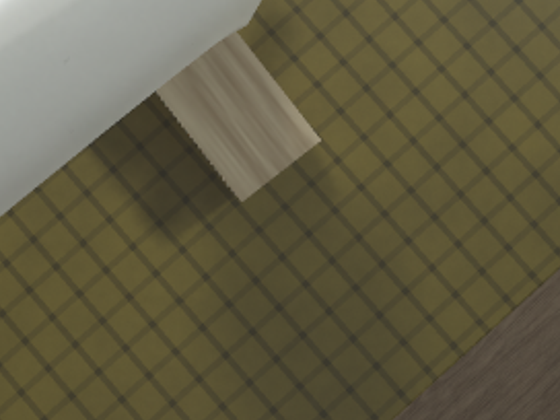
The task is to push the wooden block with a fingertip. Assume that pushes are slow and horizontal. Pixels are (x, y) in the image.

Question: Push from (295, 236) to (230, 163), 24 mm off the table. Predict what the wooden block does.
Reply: It slides, and turns clockwise by about 15° (seen from above).
